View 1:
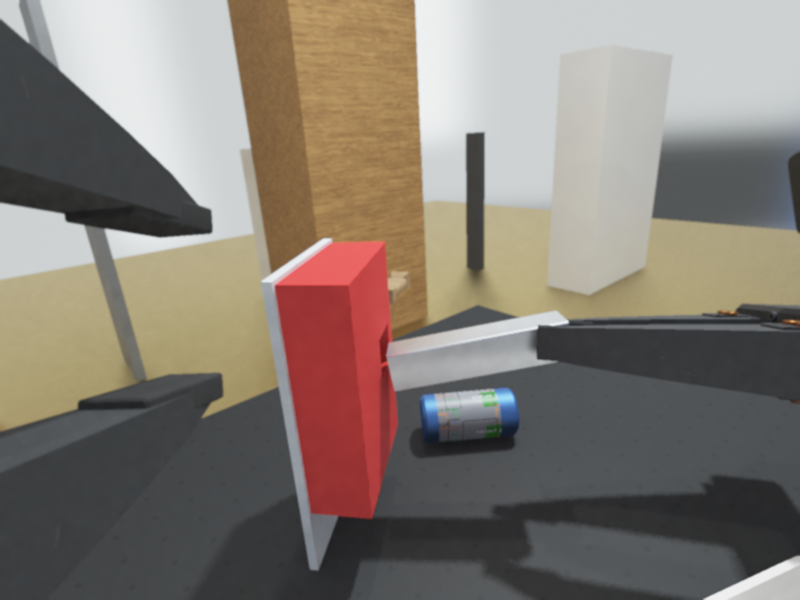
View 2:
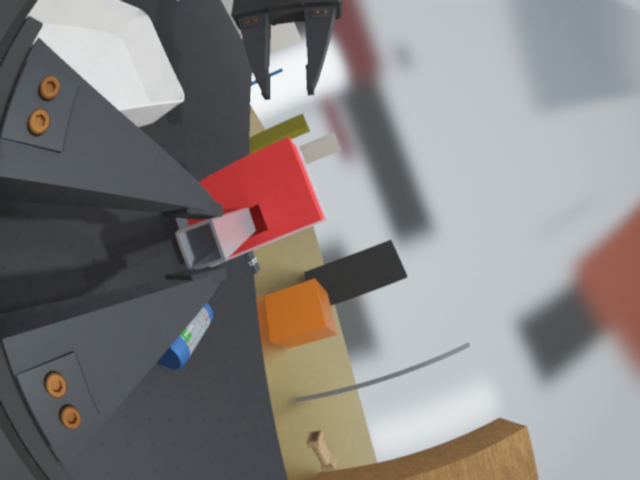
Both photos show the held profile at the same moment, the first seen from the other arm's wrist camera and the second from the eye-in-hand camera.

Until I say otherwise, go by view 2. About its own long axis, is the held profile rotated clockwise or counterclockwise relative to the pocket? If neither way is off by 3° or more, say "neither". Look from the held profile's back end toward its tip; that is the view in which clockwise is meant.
clockwise
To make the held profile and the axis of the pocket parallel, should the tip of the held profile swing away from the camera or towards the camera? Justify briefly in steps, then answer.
If it were straight, the held profile would be seen about 24° from end-on
It's seen about 14° from end-on
Its back end leans 24 - 14 = 10° towards the camera, so its tip points away from the camera
=> towards
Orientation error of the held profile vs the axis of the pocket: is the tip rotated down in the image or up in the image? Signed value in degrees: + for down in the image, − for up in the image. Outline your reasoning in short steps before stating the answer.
Tip at (240, 223)
50 mm back along its center line: (222, 233)
If it were straight, that would be at (207, 226)
The difference has a component of 8.0 px down in the image
At about 1.68 px/mm, that's 8.0 / 1.68 = 4.8 mm
Its back end leans asin(4.8 / 50) = 6° that way, so its tip points up in the image
=> -6
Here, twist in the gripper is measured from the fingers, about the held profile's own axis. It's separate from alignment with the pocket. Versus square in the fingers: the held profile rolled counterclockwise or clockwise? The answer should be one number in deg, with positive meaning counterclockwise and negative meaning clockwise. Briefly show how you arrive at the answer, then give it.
Across its tip, its midline runs from (236, 211) to (244, 235)
Square in the fingers, that would run from (239, 210) to (241, 235)
So it's rolled about 14° counterclockwise
=> 14
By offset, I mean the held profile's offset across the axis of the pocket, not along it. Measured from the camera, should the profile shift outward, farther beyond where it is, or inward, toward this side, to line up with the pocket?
Inward
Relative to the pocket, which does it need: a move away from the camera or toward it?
toward
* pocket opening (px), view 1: (385, 350)
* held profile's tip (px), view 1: (391, 367)
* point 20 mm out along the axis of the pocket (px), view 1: (424, 351)
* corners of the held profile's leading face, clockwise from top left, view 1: (388, 342), (396, 376), (395, 393), (386, 356)
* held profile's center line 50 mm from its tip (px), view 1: (489, 348)
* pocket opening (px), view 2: (251, 221)
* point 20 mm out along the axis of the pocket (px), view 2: (241, 223)
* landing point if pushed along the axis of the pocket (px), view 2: (241, 222)
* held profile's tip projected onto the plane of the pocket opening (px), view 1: (385, 366)
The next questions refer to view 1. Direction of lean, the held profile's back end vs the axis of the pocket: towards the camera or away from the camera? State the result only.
away
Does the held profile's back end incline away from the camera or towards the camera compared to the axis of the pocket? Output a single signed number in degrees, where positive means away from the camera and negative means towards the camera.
3
